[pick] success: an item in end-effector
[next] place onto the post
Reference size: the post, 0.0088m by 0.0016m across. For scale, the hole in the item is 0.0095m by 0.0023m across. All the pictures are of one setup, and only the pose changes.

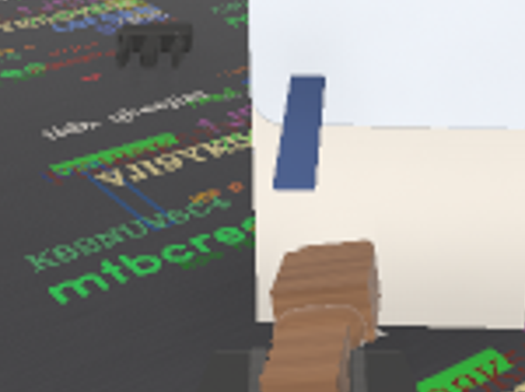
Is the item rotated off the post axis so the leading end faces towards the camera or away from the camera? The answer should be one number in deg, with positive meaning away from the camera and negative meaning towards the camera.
10
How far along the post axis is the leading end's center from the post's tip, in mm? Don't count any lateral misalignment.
10.3 mm

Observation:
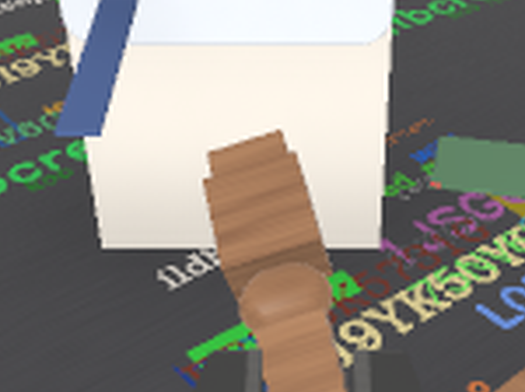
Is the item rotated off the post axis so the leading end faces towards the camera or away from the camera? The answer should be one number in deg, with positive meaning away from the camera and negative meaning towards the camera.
-9
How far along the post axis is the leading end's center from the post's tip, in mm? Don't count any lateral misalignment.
4.8 mm

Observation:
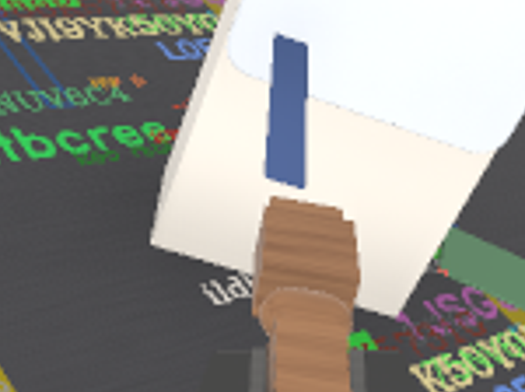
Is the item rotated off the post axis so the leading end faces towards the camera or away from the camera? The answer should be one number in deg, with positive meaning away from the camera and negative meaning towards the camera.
8
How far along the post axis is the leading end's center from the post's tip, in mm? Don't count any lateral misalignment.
9.8 mm

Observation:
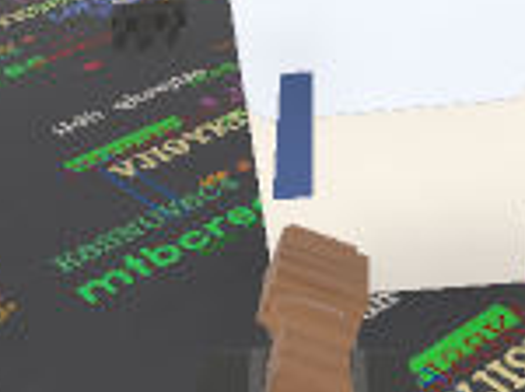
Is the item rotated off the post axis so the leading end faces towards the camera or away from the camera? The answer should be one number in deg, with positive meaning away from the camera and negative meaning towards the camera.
13
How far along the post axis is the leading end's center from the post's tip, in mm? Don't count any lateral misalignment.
23.5 mm

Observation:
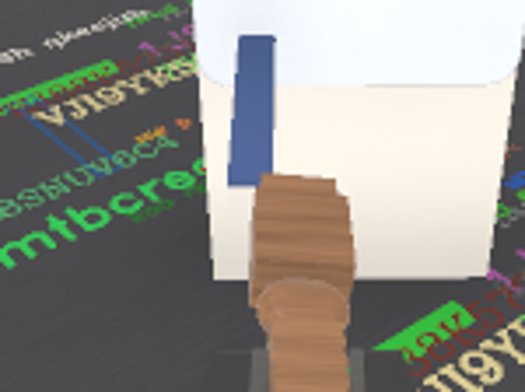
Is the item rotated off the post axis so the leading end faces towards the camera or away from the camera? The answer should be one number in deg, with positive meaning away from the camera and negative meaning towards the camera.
0
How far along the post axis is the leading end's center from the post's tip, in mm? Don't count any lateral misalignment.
0.5 mm

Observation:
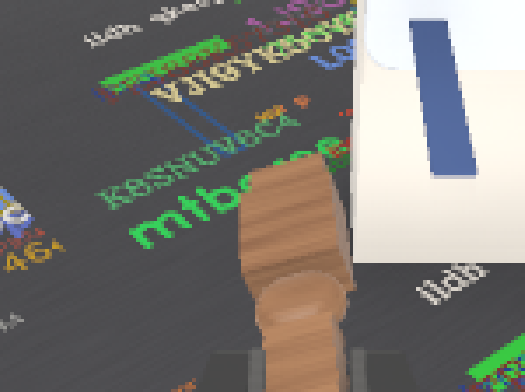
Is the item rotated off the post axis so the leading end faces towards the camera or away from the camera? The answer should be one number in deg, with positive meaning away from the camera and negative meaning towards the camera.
-3
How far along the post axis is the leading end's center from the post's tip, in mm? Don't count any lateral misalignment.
0.7 mm

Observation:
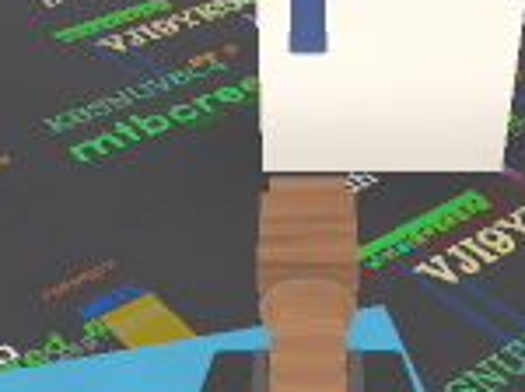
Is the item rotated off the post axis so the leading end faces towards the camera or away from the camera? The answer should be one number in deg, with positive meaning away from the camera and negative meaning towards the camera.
0
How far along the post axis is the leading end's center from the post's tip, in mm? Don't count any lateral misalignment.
56.2 mm

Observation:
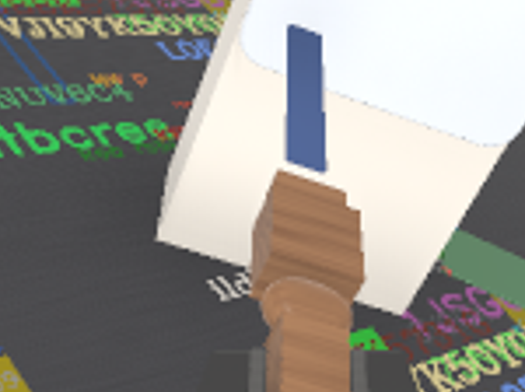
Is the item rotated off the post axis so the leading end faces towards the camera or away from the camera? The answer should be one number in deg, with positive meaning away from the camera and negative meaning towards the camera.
0
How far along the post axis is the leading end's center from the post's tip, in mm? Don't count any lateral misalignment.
9.9 mm
